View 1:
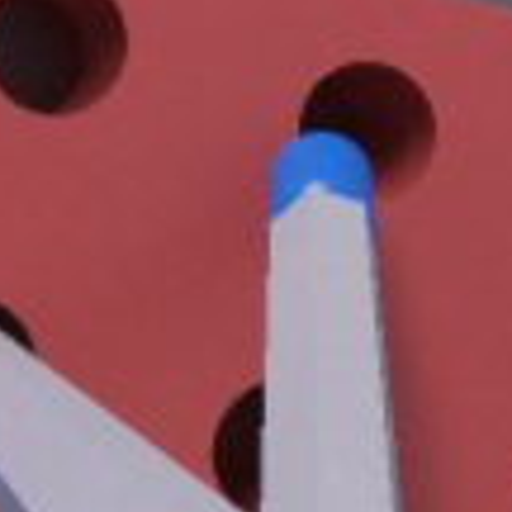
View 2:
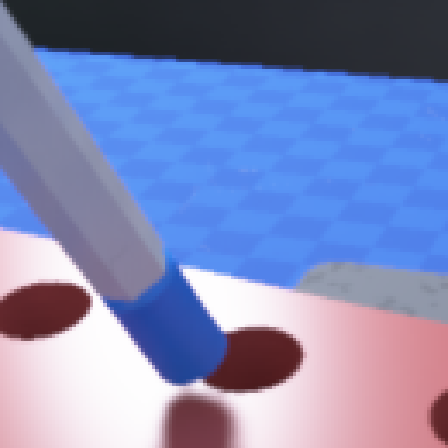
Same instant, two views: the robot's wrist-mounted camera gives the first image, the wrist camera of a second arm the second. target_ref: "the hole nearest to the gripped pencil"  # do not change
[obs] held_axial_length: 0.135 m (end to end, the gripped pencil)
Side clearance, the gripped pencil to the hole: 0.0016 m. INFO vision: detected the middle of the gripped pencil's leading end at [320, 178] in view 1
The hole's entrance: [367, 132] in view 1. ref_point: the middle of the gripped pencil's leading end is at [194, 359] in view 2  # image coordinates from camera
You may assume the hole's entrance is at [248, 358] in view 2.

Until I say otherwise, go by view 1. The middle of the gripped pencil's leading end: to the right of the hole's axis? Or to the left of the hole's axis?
left
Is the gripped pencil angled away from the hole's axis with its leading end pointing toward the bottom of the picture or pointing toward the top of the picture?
up
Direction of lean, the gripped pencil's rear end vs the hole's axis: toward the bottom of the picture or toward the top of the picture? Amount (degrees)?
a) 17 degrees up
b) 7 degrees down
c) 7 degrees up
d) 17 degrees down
d
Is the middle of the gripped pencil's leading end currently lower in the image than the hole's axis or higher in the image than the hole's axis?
lower
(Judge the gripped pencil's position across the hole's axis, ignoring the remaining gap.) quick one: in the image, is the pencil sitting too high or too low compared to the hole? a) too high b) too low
b
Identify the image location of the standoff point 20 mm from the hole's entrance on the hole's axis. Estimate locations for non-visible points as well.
[445, 129]
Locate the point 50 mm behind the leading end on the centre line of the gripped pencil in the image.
[331, 472]
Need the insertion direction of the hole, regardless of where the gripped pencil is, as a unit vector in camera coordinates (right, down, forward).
[-0.20, 0.07, 0.98]
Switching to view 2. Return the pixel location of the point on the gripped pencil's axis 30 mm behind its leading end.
[38, 141]
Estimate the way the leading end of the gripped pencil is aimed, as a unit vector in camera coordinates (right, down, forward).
[0.36, 0.61, 0.71]
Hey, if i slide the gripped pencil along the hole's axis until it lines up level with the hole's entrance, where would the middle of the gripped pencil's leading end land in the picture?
[197, 378]
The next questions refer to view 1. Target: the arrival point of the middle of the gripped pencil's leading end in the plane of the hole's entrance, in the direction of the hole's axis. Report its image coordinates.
[313, 177]
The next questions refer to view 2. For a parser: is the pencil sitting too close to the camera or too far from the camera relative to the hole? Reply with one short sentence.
It is too close to the camera.
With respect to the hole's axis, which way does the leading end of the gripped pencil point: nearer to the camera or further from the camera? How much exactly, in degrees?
further, 13 degrees
